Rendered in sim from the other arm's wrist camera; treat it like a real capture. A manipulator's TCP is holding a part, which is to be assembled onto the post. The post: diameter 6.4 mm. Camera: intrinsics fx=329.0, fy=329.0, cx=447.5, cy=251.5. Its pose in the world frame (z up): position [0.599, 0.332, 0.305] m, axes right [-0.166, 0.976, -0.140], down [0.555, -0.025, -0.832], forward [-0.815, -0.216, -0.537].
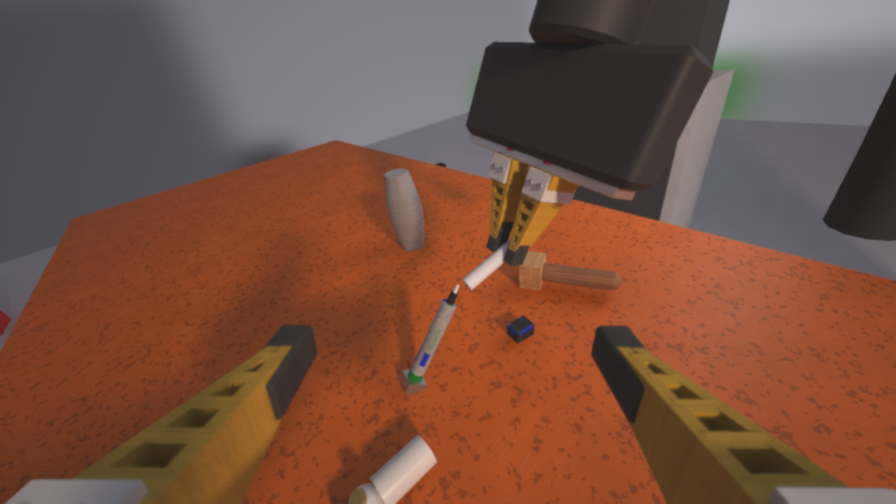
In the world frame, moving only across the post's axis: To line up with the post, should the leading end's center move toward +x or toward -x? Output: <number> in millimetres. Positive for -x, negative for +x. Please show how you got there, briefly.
Move to the right ≈ -5.8 mm, along [0.16, 0.89, -0.44]
Move further from the camera ≈ 0.3 mm, along [-0.94, -0.01, -0.35]
x: -5.8 × 0.16 + 0.3 × -0.94 = -1.2 mm
Final answer: 1.2

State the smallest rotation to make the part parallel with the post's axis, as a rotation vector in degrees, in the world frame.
[27, 21, -2]

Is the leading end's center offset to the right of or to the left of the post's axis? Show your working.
Leading end at (466, 284), post at (458, 285)
Gap along the axis ≈ 3.3 mm
Pushed straight on, it lands at (465, 288)
Its miss has a component of 7.8 px to the right
Scale that way ≈ 1.34 px/mm
Offset = 7.8 / 1.34 = 5.8 mm
Final answer: Right

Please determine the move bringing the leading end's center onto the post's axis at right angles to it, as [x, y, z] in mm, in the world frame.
[-1.2, -5.2, 2.5]

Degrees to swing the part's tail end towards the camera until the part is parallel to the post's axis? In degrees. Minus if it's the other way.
25

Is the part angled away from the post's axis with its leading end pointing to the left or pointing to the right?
Left
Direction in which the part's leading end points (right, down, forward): [-0.76, 0.64, -0.10]
